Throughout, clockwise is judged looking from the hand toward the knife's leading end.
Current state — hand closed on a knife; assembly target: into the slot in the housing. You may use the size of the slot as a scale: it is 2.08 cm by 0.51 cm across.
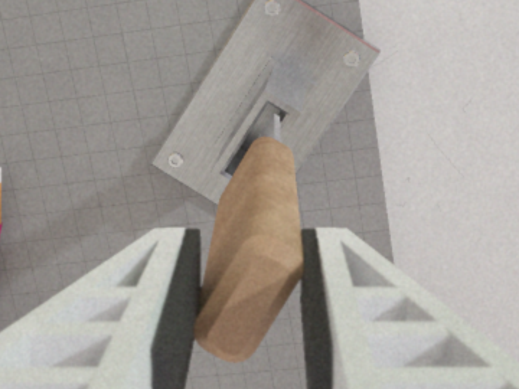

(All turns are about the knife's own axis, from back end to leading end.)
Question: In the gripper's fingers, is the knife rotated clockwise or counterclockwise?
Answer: clockwise
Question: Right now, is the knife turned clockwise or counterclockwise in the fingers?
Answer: clockwise
